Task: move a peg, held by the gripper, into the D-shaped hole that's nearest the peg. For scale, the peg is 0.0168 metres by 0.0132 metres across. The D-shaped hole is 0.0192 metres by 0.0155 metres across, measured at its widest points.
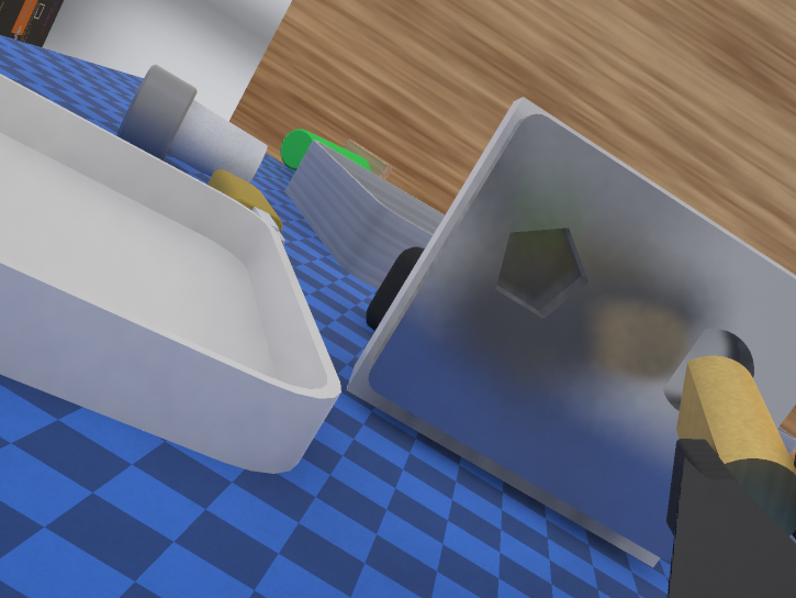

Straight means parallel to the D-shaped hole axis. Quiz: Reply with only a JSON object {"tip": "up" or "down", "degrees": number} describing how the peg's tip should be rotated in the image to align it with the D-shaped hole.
{"tip": "down", "degrees": 12}
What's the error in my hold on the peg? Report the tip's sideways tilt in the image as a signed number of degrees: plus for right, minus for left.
6°
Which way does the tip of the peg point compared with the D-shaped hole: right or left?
Right
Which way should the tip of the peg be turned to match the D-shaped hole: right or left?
Left
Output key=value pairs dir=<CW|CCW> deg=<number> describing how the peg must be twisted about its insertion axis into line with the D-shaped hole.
dir=CW deg=30
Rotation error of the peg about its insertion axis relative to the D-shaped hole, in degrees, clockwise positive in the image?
-30
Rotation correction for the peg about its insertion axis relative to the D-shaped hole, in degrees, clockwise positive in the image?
+30
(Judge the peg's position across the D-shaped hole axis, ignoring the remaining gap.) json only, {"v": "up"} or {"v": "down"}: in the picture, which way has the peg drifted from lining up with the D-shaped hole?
{"v": "up"}
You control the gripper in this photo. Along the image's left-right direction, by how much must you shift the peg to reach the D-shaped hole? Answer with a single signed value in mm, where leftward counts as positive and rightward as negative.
-6.2 mm
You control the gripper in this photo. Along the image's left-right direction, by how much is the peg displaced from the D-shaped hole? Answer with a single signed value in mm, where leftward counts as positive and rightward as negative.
+6.2 mm
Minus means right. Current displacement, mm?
6.2 mm
